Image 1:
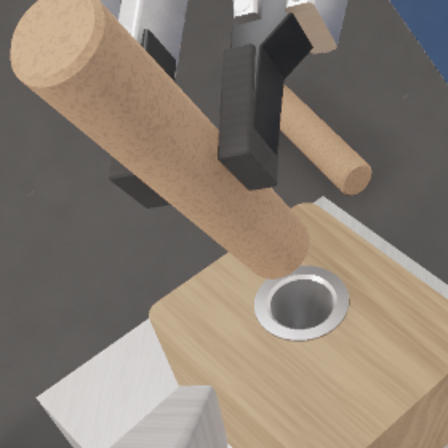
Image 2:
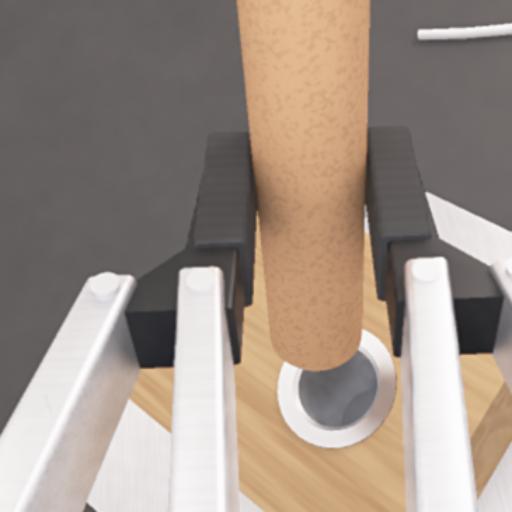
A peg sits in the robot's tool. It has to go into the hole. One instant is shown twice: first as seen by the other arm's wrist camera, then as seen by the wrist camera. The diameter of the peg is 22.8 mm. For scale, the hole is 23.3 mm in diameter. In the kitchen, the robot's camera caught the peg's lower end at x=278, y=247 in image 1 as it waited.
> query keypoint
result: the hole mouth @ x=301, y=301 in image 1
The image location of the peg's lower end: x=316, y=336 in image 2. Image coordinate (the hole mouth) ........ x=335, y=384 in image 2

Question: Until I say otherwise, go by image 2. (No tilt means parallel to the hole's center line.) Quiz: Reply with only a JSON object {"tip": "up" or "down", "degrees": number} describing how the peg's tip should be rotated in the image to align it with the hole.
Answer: {"tip": "up", "degrees": 19}
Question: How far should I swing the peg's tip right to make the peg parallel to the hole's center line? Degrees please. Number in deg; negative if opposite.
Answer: 14
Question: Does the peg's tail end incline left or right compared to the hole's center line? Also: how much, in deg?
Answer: Right, 14 deg
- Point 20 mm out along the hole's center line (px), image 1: x=295, y=264
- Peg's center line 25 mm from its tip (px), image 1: x=242, y=213
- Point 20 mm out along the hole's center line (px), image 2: x=314, y=362
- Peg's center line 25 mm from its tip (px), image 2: x=313, y=265
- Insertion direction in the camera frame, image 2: [0.28, 0.49, 0.83]
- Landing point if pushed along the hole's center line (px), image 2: x=348, y=371
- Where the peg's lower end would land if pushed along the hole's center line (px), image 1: x=290, y=307
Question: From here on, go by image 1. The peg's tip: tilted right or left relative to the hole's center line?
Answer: Right
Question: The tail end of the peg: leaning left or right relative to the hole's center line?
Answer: Left
